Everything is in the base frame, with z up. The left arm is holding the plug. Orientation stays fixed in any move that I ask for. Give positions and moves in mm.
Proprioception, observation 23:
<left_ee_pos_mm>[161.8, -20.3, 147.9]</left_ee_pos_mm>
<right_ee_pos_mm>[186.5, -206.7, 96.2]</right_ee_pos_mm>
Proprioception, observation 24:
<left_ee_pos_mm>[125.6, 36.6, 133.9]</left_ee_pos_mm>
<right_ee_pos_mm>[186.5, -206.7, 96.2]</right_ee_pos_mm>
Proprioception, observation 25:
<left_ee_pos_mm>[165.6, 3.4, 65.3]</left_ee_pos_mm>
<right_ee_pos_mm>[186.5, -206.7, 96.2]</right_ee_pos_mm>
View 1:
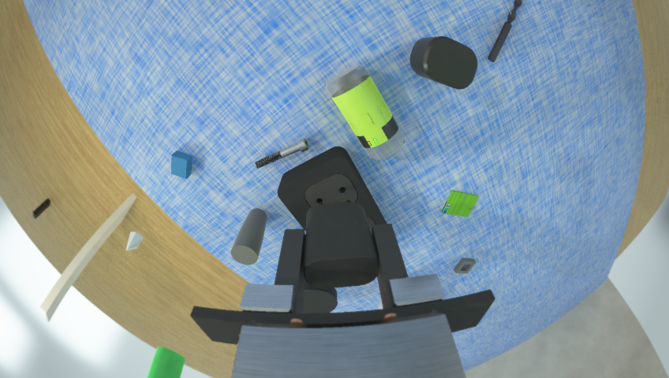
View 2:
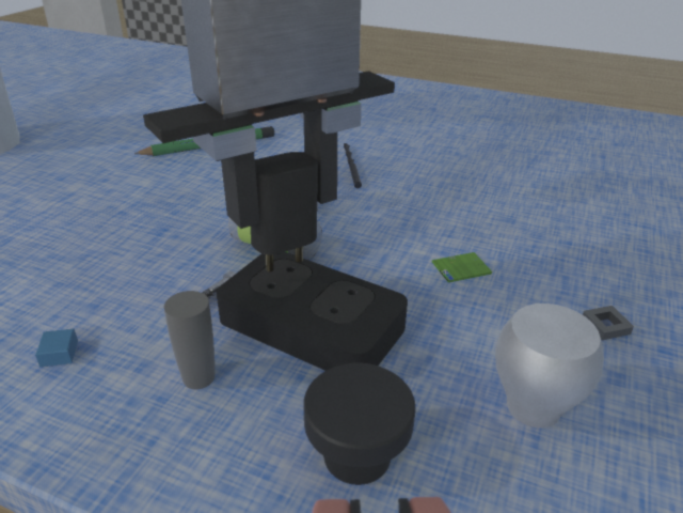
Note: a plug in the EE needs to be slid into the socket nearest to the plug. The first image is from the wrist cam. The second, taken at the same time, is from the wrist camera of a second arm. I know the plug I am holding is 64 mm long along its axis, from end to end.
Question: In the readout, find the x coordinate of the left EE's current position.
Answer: 165.6
